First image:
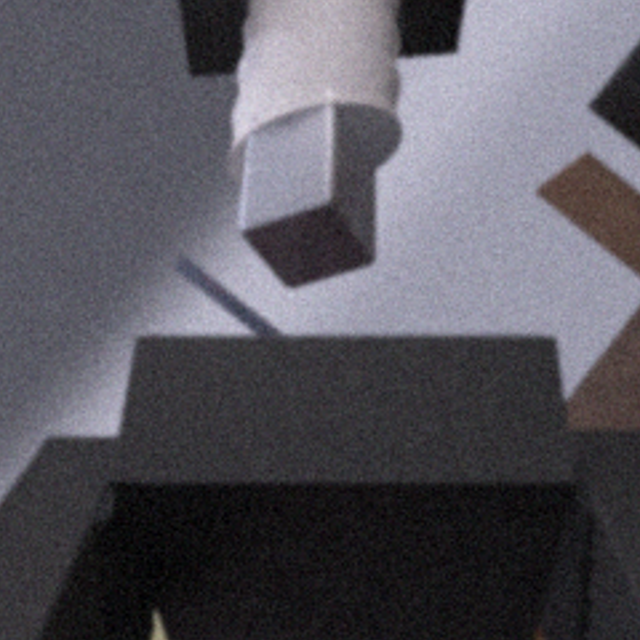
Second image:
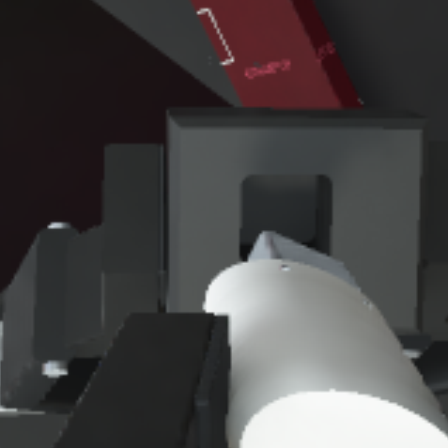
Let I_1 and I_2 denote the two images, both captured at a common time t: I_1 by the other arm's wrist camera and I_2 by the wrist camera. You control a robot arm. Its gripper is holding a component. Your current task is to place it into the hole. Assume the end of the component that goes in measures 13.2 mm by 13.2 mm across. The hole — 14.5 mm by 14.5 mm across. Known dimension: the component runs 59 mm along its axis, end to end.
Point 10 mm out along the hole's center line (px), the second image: [294, 232]
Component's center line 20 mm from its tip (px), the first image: [314, 135]
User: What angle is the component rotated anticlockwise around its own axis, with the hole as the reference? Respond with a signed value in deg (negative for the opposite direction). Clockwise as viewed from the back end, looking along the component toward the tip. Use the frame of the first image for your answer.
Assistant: -25
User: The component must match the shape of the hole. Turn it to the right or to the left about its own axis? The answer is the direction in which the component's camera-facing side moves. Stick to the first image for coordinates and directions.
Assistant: Right
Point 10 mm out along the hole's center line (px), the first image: [330, 363]
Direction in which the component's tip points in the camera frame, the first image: [0.00, 0.79, -0.62]
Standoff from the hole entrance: 24 mm
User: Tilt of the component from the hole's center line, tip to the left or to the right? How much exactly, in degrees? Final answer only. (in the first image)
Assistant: 0°
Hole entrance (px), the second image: [286, 219]
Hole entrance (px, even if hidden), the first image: [328, 434]
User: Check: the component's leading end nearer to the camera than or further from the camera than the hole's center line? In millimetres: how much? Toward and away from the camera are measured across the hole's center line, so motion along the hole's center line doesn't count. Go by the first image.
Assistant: 5 mm nearer
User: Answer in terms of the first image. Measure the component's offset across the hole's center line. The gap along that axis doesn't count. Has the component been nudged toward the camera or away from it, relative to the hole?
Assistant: Toward it
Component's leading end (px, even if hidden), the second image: [284, 288]
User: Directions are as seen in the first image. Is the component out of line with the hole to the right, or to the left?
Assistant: left
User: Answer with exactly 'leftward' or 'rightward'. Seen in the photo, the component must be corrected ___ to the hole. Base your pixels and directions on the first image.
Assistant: rightward
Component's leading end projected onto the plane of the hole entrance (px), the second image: [266, 251]
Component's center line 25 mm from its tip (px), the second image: [309, 348]
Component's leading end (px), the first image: [308, 248]
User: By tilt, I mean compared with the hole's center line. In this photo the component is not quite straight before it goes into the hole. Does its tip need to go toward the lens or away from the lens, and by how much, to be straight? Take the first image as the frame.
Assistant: Toward the lens, 2°
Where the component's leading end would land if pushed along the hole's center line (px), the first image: [299, 408]
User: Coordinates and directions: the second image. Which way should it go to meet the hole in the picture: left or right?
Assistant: Right
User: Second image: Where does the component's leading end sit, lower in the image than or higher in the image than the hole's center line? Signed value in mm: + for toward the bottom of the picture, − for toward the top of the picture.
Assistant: 5
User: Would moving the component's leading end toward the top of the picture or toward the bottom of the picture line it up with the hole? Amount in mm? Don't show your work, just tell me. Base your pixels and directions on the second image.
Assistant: 5 mm up
